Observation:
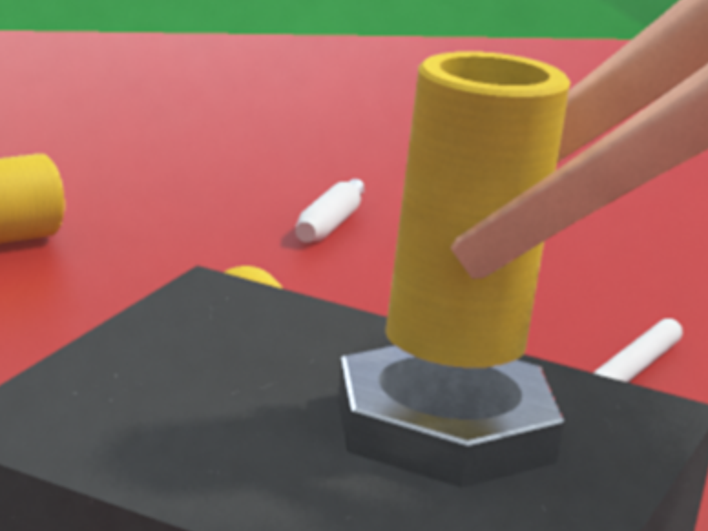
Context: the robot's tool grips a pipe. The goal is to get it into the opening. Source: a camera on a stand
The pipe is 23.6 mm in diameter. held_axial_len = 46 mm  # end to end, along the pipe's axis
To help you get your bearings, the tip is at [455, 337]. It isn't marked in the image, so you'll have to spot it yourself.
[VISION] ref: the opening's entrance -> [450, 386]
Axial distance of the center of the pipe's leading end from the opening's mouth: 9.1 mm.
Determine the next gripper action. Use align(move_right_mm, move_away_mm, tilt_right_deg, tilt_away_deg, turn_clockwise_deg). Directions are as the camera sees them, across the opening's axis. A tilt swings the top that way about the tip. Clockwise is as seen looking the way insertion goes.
align(0.2, -0.2, 0, 0, 0)
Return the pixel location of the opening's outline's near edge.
[445, 417]
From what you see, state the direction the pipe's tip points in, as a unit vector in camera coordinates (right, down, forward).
[-0.06, 0.89, 0.45]
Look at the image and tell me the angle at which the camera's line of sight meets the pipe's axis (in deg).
66.7°
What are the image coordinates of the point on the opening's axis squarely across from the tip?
[457, 338]
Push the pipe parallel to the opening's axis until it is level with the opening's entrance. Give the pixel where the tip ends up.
[448, 385]
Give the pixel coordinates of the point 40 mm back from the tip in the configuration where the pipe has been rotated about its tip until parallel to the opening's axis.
[489, 107]
